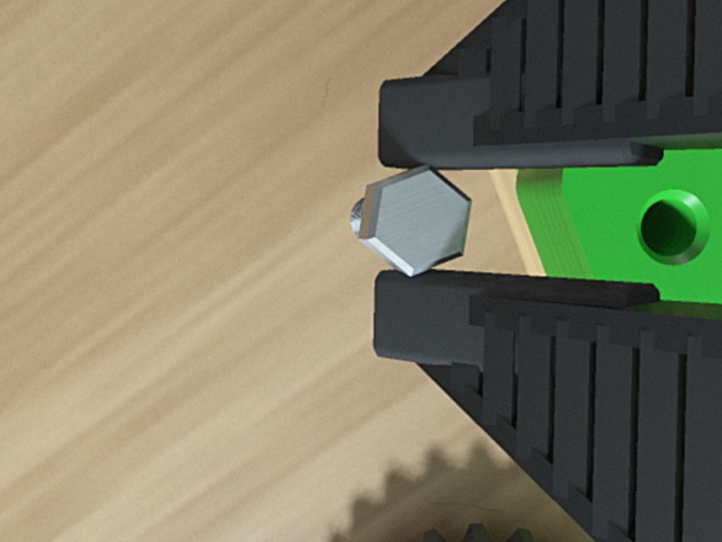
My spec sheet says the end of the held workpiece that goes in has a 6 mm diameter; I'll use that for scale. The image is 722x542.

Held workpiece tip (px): x=373, y=219
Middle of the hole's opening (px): x=673, y=227
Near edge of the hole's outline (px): x=645, y=226
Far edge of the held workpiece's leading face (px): x=397, y=220
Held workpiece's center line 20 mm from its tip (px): x=412, y=219
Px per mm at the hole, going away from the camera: 7.7
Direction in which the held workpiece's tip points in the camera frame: [-0.05, 0.00, 1.00]
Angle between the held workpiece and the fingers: 44.5°
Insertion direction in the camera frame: [-0.06, -0.01, 1.00]
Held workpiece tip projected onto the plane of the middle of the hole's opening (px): x=370, y=219
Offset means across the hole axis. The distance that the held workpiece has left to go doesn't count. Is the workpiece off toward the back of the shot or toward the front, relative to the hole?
Toward the front
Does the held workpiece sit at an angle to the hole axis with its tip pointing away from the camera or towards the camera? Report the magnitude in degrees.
Away, 0.5°
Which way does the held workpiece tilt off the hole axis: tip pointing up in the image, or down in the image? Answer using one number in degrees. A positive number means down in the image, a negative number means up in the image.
0.7
